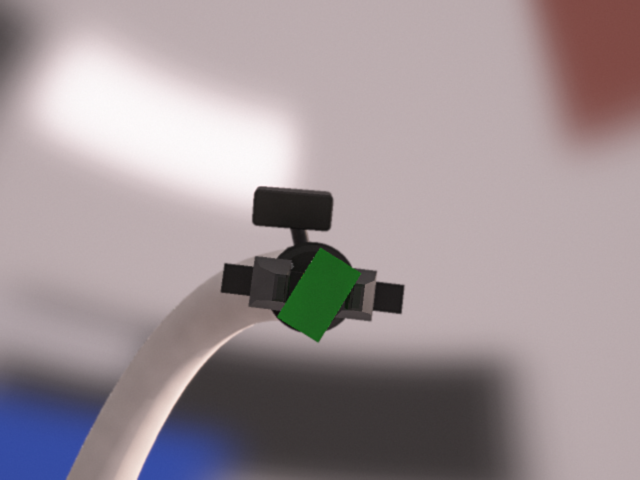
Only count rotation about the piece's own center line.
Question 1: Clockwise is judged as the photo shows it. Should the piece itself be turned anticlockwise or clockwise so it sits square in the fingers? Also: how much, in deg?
Anticlockwise, 25.0°

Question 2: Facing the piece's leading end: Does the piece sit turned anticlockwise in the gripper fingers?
No

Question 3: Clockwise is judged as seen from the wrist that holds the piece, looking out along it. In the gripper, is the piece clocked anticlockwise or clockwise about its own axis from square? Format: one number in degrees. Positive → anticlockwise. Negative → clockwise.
25.0
